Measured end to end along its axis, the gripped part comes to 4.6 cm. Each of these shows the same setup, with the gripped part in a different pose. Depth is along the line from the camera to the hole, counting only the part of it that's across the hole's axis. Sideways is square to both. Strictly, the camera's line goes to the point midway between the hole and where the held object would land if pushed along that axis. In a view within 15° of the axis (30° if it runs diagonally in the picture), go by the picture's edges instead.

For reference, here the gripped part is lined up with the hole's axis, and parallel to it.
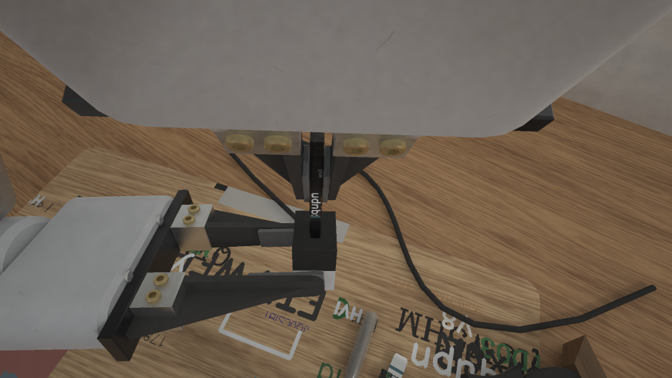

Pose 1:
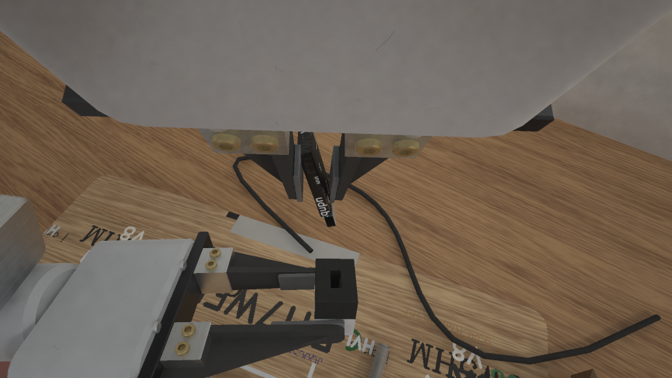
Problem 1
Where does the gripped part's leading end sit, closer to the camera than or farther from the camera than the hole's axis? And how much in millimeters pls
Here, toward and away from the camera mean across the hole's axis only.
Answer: 11.9 mm farther

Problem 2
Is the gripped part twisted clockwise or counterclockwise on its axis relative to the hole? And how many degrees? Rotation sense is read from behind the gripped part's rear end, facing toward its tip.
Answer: 0 deg
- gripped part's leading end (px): (332, 220)

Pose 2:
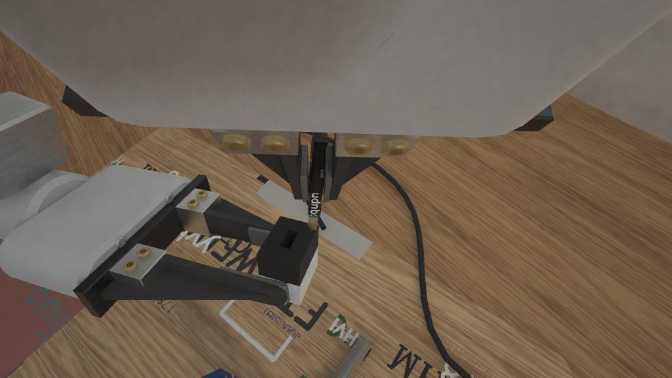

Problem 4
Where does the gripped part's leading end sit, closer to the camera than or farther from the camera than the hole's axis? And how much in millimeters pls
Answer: 4.8 mm farther

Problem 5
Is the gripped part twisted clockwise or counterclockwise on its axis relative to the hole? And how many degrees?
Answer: 20 deg counterclockwise
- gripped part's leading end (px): (312, 224)

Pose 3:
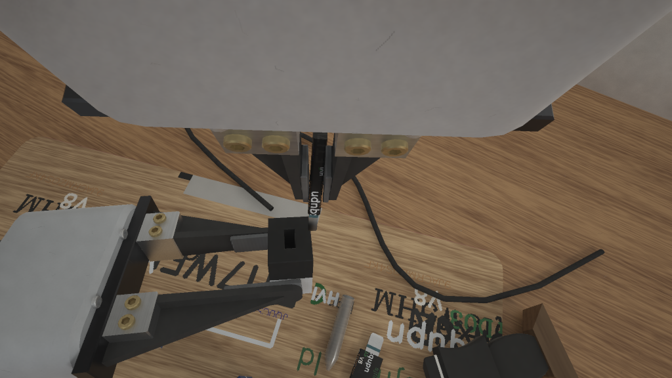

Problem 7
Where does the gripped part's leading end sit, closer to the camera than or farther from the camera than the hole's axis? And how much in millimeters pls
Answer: 2.9 mm farther

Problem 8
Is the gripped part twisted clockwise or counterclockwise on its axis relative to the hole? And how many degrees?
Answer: 6 deg clockwise
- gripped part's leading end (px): (312, 225)

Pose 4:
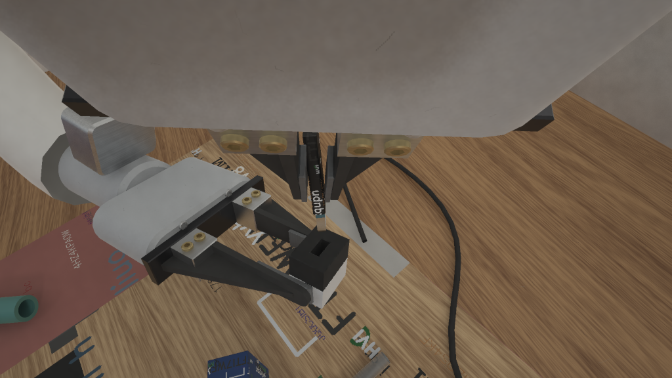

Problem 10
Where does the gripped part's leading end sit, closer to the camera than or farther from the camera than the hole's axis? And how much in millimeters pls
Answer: 3.7 mm closer

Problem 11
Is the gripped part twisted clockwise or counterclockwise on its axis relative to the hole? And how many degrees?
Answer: 31 deg counterclockwise
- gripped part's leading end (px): (322, 225)

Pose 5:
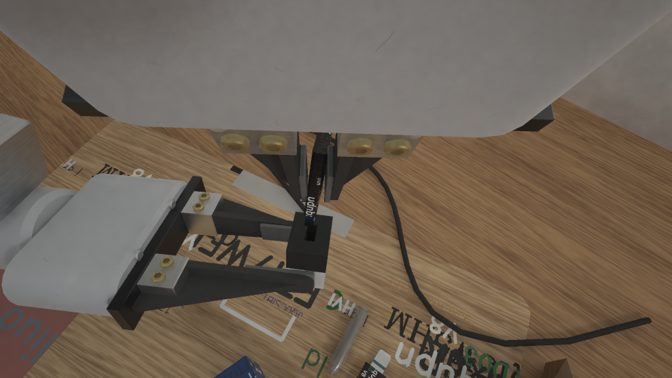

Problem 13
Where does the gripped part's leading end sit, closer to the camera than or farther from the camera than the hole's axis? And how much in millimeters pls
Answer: 2.9 mm closer

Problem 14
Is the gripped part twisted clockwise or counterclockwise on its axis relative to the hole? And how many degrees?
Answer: 3 deg clockwise
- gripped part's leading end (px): (310, 219)

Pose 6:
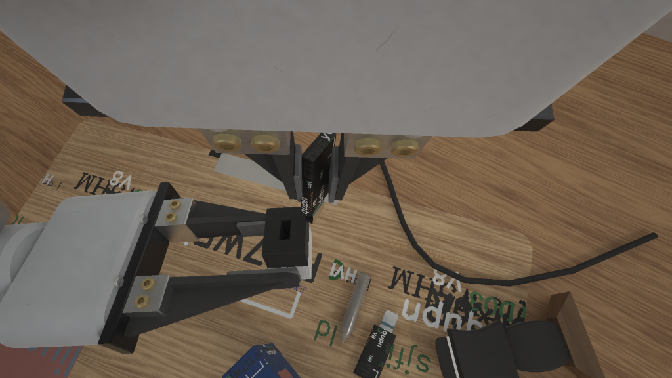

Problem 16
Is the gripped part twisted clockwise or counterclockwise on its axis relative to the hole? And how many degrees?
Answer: 31 deg clockwise
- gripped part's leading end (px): (314, 217)

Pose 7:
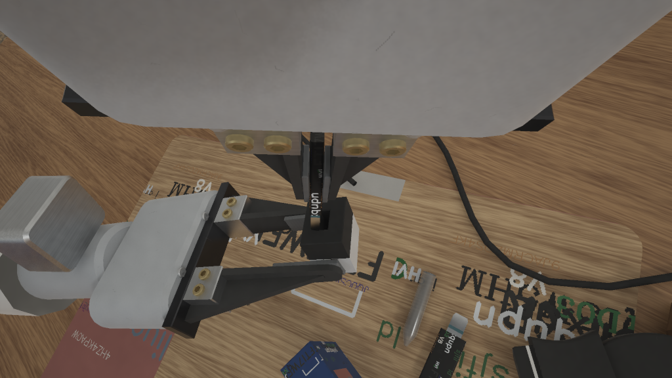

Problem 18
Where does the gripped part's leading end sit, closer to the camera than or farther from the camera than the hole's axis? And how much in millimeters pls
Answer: 1.0 mm closer

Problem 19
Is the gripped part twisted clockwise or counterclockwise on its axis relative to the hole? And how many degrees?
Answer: 9 deg counterclockwise
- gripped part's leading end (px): (315, 224)
